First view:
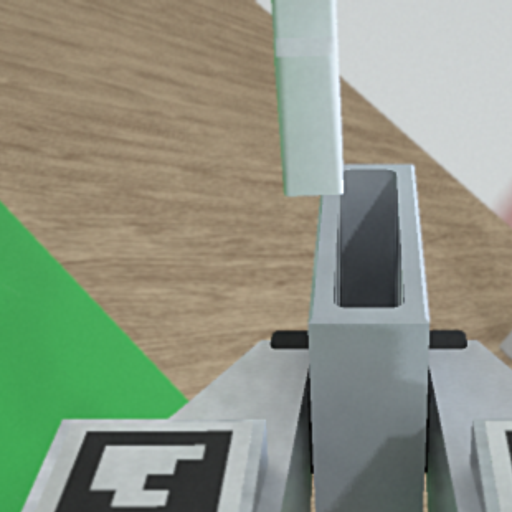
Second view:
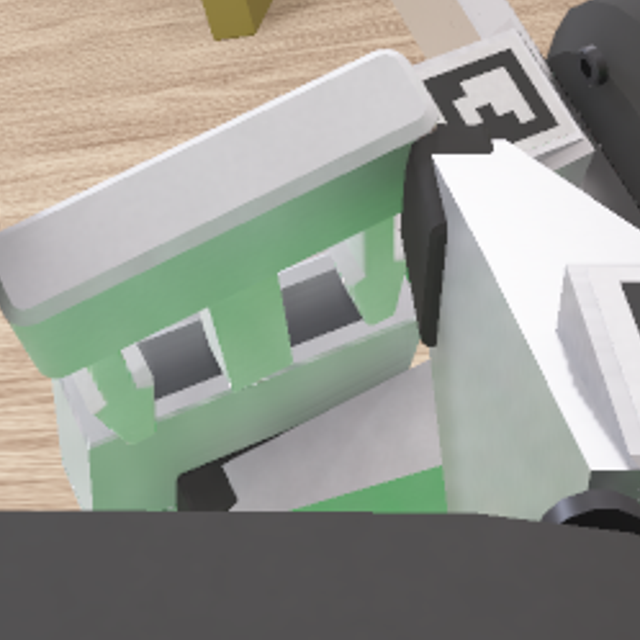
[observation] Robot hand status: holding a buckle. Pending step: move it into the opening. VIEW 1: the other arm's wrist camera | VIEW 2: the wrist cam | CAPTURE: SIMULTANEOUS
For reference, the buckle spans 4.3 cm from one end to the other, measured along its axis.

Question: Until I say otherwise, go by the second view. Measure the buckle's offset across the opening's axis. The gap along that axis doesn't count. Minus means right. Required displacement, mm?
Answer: 1 mm
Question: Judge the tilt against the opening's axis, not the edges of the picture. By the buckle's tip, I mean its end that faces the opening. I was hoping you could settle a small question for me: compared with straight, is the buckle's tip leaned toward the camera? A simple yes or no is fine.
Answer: No
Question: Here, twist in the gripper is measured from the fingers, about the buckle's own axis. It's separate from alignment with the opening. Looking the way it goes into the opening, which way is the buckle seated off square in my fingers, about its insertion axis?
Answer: Counterclockwise
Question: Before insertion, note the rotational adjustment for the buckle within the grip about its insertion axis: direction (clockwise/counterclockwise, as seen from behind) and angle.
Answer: Clockwise, 26°
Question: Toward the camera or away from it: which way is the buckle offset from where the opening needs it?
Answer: Toward
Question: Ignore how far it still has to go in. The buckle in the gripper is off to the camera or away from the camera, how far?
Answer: To the camera, 6 mm.
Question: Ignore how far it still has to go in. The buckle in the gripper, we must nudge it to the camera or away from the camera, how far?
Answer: Away from the camera, 6 mm.
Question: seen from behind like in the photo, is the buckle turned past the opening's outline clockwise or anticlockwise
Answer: anticlockwise
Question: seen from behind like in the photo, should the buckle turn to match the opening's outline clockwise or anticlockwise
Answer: clockwise
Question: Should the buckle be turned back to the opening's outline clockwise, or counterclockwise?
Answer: clockwise
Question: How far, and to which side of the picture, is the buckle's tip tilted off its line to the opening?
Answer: 7° to the right
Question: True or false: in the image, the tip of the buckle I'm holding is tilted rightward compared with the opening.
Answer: True
